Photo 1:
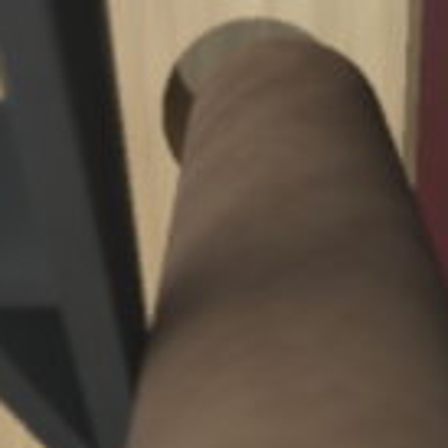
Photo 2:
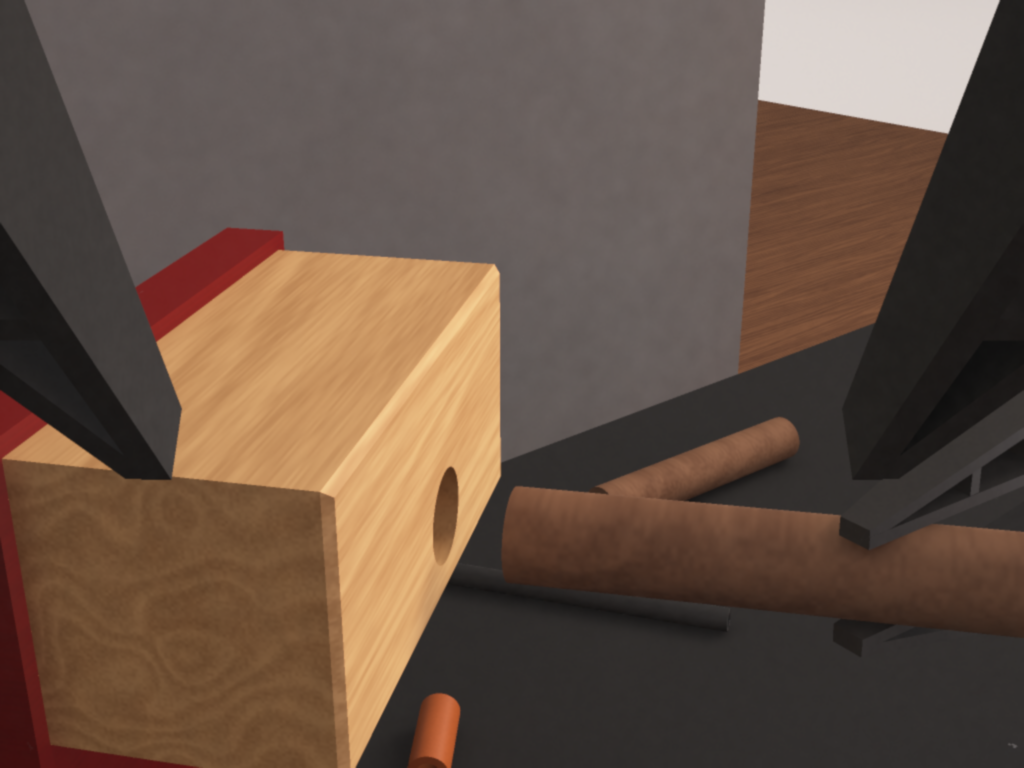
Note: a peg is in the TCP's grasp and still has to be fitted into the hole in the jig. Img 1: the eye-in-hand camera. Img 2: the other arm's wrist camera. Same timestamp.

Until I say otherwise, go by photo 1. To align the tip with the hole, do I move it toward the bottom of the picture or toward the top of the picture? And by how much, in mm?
down, 0.1 mm
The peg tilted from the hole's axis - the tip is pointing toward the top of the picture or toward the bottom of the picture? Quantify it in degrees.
up, 1°
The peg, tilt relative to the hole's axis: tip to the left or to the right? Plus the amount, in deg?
right, 1°
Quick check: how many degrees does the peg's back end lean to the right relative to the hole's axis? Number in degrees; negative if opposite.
-1
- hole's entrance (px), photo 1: (257, 113)
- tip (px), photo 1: (287, 136)
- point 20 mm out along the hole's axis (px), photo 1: (261, 159)
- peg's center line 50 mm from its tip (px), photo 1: (302, 320)
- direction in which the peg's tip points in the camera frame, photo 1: [-0.03, -0.32, 0.95]
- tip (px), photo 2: (512, 534)
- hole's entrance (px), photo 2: (446, 516)
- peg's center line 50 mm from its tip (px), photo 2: (820, 564)
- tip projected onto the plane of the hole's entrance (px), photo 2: (446, 527)
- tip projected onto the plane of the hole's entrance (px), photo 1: (282, 112)
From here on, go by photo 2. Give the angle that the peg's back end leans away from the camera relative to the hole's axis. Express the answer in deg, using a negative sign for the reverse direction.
-1
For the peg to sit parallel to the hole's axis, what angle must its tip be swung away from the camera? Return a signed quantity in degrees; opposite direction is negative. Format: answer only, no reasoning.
-1
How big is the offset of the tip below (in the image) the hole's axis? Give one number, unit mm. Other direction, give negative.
1.8
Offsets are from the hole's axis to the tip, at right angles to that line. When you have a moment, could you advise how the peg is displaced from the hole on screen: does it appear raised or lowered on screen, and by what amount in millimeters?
Lowered, 1.8 mm
